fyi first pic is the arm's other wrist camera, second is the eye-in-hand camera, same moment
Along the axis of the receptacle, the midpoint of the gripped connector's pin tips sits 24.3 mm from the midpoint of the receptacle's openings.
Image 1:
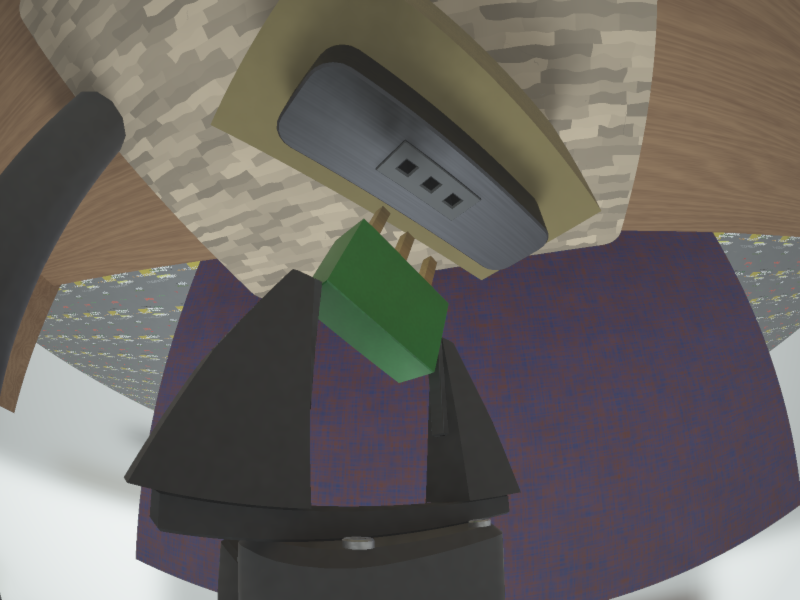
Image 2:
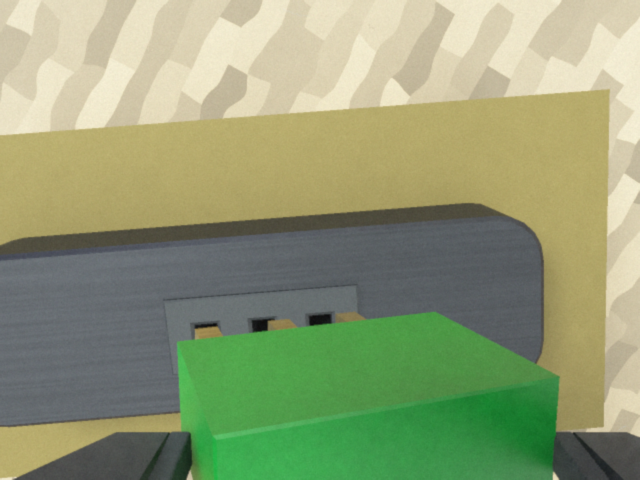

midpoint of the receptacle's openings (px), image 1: (431, 185)
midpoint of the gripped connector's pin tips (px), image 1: (407, 237)
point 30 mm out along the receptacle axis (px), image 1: (436, 243)
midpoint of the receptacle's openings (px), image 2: (263, 331)
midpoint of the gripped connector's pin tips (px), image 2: (278, 330)
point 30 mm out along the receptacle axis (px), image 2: (252, 395)
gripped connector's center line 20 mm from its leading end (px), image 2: (319, 374)
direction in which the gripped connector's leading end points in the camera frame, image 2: [-0.34, -0.16, 0.93]
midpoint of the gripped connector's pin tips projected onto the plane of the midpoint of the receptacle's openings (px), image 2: (283, 290)
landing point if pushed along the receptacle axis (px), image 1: (406, 191)

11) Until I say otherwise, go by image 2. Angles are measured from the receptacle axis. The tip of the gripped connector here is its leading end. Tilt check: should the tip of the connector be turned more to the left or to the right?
right

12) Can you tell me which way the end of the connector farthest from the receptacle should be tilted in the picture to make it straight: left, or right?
Left

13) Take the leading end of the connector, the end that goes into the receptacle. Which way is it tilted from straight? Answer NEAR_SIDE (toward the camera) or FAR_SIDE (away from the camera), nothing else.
FAR_SIDE

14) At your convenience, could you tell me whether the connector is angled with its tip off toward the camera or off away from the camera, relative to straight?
Away

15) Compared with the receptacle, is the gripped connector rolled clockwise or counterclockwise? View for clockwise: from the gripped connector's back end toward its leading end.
clockwise

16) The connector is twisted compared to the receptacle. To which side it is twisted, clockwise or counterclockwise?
Clockwise

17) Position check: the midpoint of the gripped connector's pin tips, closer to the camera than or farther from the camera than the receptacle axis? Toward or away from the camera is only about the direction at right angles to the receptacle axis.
closer

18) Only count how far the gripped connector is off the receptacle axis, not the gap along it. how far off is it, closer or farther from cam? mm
closer, 9.3 mm

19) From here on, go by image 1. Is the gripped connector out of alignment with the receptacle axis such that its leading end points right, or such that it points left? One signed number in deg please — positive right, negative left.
12
